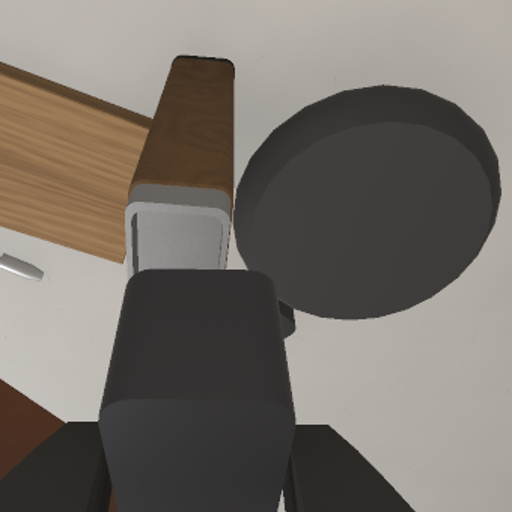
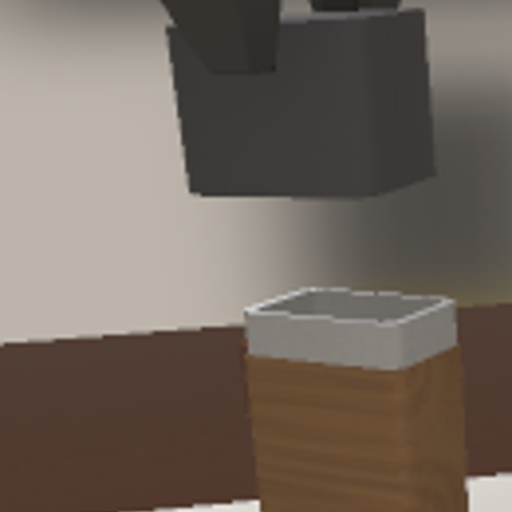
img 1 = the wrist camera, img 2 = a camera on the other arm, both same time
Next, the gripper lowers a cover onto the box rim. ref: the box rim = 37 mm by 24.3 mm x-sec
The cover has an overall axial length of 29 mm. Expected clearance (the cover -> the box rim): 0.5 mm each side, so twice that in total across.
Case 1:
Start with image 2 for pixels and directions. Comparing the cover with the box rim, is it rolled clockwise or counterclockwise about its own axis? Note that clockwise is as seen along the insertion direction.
counterclockwise

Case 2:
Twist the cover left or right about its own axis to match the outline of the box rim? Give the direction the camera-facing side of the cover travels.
left

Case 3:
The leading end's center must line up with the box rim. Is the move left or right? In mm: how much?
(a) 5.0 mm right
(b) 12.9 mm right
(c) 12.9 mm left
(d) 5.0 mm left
a

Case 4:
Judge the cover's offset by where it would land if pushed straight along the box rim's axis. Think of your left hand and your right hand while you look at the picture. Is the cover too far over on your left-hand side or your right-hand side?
It's too far over on the left-hand side.

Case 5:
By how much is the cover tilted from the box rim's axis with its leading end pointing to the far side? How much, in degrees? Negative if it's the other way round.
+1

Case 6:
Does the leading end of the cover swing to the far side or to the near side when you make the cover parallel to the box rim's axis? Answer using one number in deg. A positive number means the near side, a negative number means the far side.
+1

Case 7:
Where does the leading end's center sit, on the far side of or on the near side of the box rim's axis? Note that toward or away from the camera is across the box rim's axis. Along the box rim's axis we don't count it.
near side

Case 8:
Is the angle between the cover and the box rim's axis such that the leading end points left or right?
right
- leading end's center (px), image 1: (201, 345)
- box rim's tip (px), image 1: (175, 269)
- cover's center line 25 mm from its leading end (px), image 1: (198, 452)
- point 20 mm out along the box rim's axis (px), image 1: (167, 325)
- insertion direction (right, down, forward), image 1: [0.04, -0.63, 0.77]
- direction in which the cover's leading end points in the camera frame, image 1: [0.00, -0.64, 0.77]
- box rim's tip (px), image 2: (349, 305)
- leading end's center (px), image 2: (313, 184)
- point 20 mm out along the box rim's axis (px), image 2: (342, 202)
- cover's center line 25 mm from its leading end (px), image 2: (298, 43)
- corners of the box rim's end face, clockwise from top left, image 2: (236, 311), (309, 287), (461, 299), (396, 325)
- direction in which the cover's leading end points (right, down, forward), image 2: [0.06, 0.92, 0.38]
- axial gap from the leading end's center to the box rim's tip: 24.5 mm
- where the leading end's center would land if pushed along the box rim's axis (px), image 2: (324, 313)
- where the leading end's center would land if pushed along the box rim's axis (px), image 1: (206, 274)
